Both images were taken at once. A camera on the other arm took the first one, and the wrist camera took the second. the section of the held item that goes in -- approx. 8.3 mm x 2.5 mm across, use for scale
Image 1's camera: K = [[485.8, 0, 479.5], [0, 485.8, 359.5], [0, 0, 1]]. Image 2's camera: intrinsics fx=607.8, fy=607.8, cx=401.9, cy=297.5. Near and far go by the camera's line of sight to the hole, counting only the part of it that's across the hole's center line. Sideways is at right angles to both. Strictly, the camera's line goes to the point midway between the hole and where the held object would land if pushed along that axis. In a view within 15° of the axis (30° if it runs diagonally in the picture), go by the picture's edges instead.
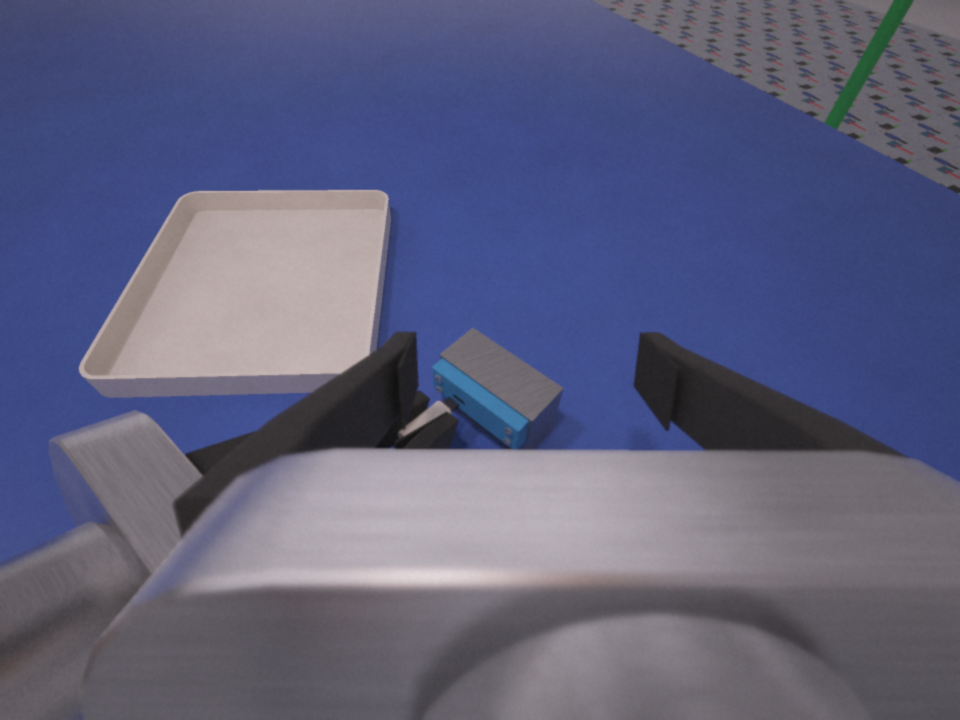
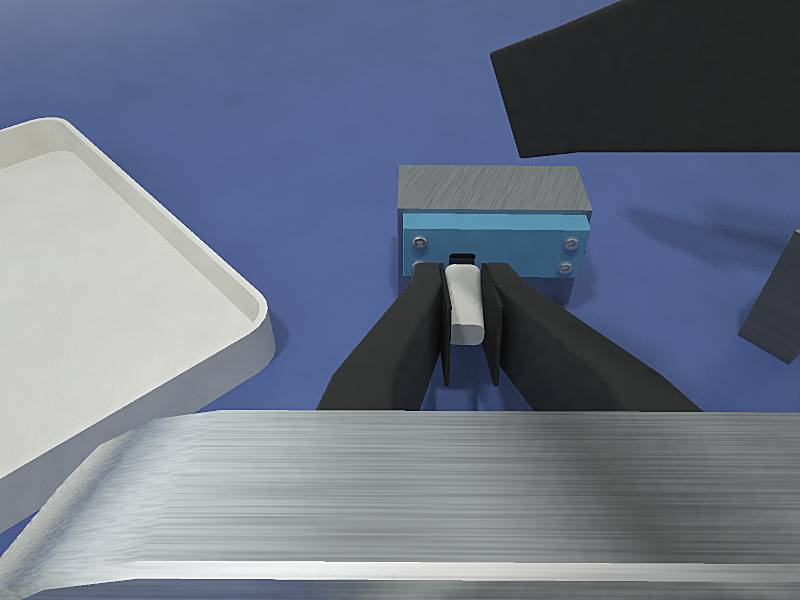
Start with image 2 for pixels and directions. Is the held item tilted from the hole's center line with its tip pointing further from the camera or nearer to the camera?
further

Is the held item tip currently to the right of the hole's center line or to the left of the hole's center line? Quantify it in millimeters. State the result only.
0.4 mm left

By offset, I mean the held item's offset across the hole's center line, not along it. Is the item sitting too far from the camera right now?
No

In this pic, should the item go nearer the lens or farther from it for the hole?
Farther

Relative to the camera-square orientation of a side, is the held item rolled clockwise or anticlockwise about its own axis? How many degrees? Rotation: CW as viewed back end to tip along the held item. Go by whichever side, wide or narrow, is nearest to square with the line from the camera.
6° clockwise
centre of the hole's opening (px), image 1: [459, 399]
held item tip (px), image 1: [454, 401]
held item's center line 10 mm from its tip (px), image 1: [440, 412]
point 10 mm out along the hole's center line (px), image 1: [446, 411]
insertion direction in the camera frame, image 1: [0.66, -0.58, 0.48]
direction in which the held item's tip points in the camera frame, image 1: [0.68, -0.53, 0.50]
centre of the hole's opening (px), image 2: [462, 256]
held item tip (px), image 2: [461, 260]
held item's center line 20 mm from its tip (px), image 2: [463, 300]
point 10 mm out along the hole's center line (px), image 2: [464, 276]
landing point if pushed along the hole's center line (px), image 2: [461, 254]
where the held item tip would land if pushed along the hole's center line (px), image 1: [458, 397]
